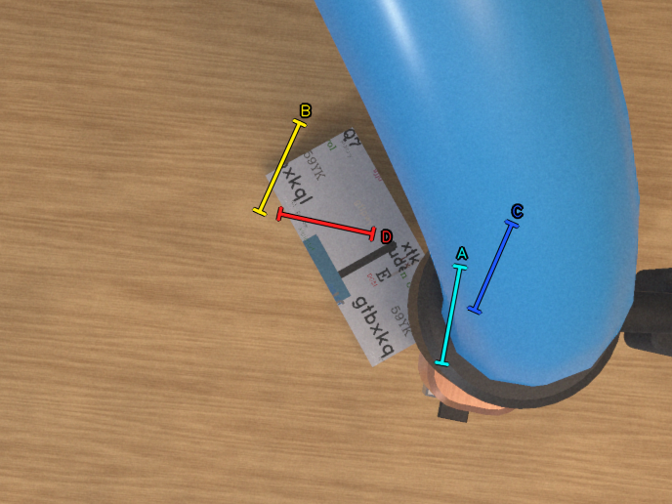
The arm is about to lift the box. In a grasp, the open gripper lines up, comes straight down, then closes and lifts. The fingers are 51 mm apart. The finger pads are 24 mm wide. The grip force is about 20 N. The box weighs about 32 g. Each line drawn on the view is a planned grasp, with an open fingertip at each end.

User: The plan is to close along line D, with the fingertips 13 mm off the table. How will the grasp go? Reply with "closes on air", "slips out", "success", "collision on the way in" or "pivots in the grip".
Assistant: collision on the way in
